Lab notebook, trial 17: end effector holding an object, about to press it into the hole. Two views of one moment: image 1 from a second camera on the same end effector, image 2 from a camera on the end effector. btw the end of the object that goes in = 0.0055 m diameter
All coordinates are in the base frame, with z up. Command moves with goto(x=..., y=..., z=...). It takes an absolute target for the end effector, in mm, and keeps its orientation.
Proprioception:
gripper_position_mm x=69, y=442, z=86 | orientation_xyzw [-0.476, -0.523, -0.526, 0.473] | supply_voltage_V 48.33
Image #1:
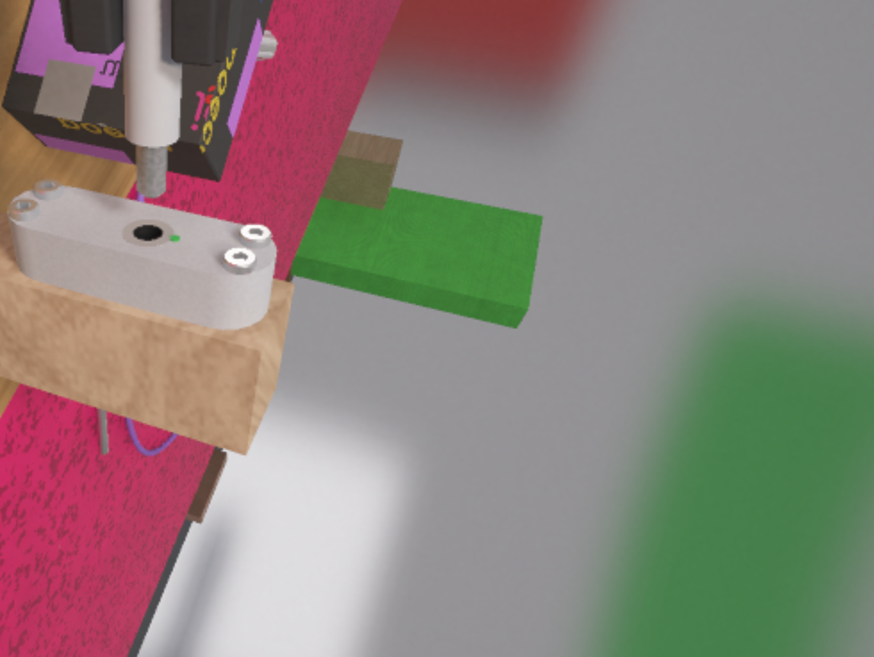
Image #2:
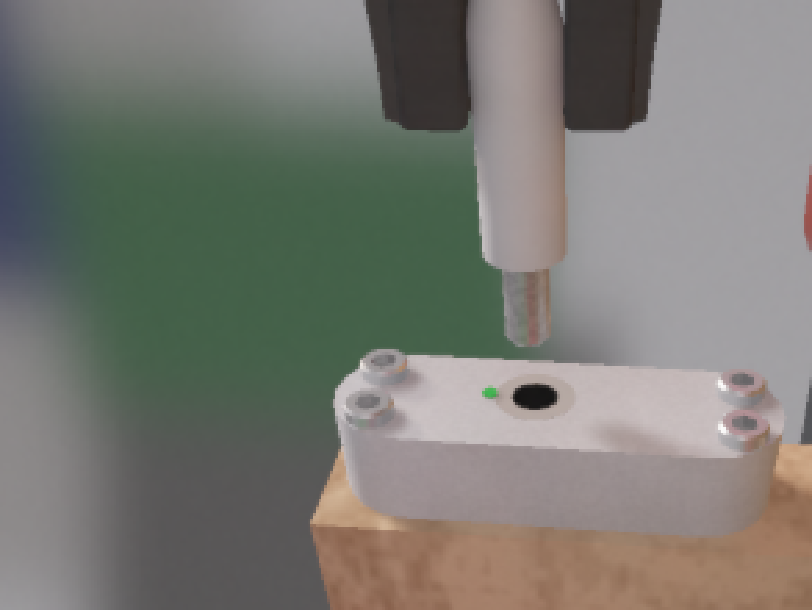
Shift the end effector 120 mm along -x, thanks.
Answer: goto(x=-51, y=442, z=86)
